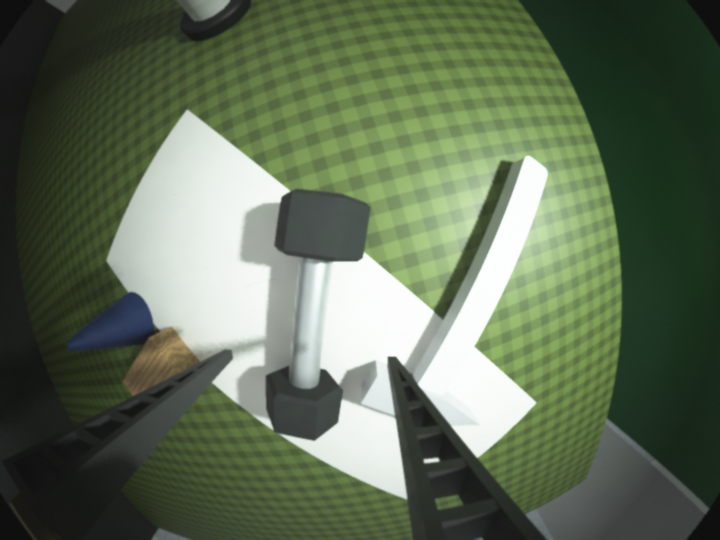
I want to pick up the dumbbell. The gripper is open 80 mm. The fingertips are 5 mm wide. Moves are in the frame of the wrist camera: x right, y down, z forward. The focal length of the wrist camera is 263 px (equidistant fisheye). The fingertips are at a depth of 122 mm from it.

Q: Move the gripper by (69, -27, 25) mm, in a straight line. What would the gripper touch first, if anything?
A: Nothing
